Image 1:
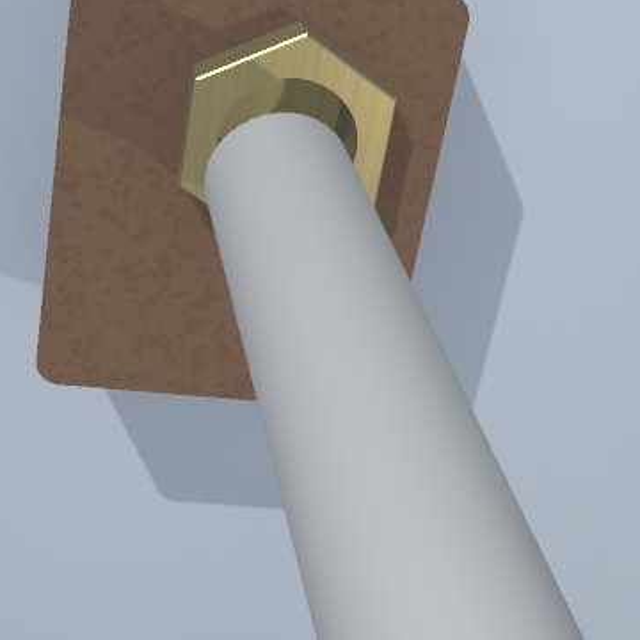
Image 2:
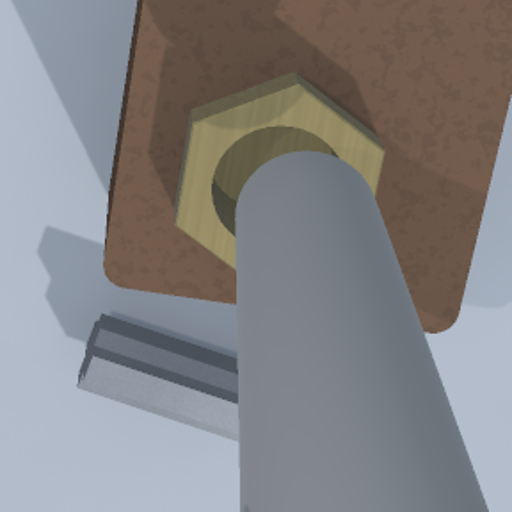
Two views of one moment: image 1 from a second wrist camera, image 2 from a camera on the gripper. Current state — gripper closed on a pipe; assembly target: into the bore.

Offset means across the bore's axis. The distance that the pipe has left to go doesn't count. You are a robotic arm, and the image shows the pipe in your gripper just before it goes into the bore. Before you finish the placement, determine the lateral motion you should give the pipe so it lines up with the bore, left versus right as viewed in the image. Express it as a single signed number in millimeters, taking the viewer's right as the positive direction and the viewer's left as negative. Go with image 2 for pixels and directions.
-3.5 mm
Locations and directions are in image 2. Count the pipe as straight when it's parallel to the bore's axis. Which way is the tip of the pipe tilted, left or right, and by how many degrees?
Right, 2 degrees
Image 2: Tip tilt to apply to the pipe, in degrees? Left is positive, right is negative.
+2°
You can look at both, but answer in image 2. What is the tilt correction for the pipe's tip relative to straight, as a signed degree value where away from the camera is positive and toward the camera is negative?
-5°
